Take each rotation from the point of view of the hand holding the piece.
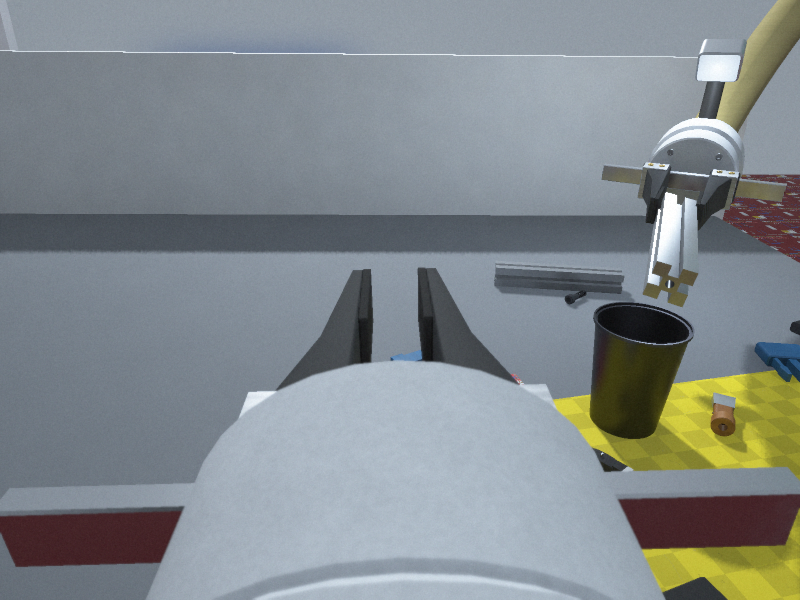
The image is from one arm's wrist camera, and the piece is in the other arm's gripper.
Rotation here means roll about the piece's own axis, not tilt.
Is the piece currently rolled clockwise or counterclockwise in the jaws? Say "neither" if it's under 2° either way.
Counterclockwise
